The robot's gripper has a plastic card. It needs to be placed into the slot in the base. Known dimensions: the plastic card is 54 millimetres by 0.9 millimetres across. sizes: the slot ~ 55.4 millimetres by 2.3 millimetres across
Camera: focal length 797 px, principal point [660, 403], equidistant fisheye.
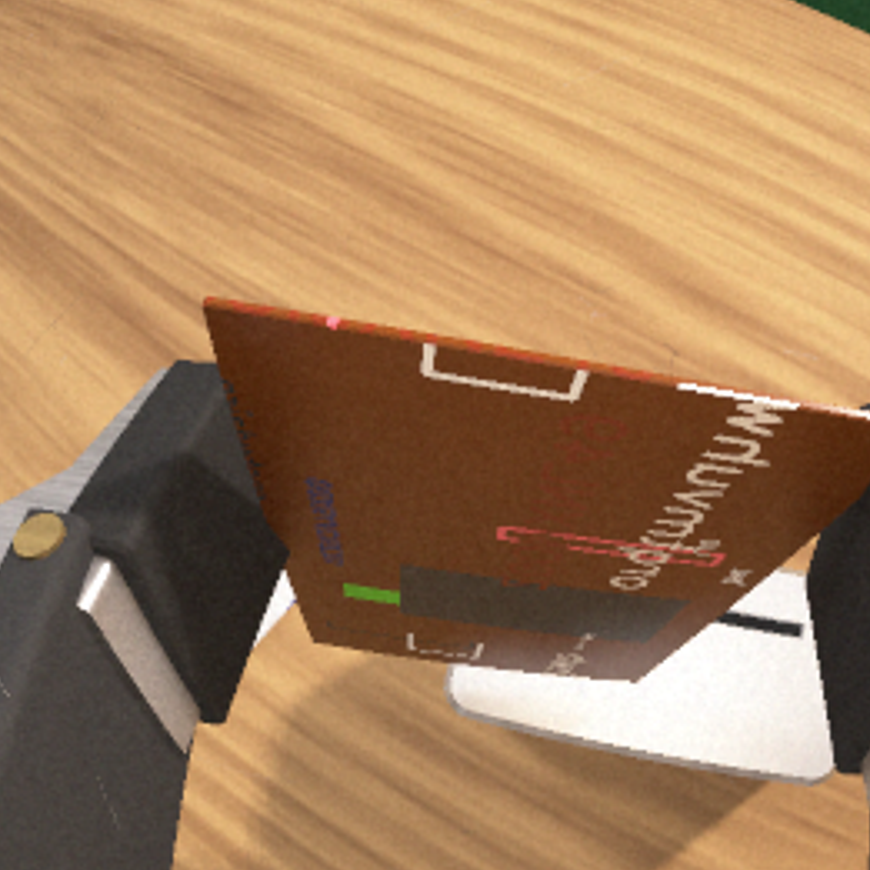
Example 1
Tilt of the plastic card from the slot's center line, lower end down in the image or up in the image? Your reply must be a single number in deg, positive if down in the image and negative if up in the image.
9
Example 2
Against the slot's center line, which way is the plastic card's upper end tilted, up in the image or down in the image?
up
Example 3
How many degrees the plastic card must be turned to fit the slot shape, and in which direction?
9° clockwise
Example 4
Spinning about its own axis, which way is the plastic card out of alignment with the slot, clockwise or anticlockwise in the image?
It's out anticlockwise.
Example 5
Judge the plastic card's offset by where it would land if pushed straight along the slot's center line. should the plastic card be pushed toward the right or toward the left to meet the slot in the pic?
toward the right
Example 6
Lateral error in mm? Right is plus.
-29.5 mm
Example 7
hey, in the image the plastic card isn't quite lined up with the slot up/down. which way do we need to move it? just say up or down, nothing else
up
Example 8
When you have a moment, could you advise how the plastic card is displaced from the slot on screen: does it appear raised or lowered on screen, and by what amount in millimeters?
Lowered, 13.2 mm
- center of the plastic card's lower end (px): [476, 664]
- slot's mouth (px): [653, 602]
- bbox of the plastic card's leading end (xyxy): [321, 639, 628, 682]
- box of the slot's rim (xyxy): [502, 562, 802, 637]
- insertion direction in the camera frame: [-0.08, 0.40, 0.91]
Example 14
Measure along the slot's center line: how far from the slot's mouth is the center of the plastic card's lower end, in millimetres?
Can't tell exactly when looking along the axis: about 4 to 19 mm. A side view would help.
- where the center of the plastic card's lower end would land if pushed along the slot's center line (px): [485, 669]
